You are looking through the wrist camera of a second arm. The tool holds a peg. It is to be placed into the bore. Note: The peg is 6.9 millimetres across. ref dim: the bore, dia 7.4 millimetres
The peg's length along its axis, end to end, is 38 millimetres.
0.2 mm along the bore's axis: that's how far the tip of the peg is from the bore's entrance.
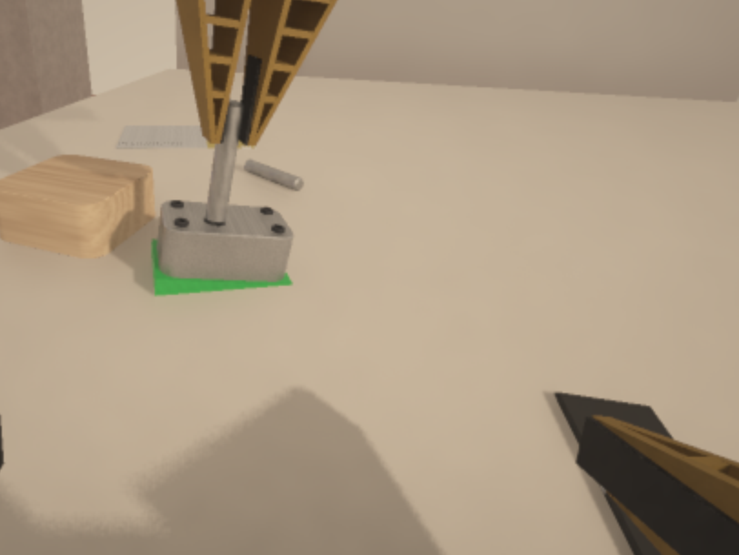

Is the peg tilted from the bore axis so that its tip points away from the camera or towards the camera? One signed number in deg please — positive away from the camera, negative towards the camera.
0
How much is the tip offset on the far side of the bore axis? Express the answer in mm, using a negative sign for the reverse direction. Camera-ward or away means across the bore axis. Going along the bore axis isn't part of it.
0.0
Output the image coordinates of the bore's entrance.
(215,220)
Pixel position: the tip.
(215,220)
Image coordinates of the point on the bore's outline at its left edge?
(204,219)
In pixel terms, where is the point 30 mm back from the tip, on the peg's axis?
(229,129)
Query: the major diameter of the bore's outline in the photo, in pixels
22 px
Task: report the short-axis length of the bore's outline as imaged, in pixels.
9 px
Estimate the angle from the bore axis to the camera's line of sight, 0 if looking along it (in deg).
67 degrees
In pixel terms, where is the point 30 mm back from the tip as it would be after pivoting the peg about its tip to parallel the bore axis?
(229,129)
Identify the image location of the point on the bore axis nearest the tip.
(215,220)
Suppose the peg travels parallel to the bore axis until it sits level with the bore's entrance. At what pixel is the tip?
(215,220)
